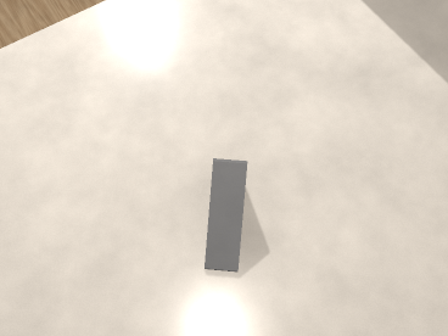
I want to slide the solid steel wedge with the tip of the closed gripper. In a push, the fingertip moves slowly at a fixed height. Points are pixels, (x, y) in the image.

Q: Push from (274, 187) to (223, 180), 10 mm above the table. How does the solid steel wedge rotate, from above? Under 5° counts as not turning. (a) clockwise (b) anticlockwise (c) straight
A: b
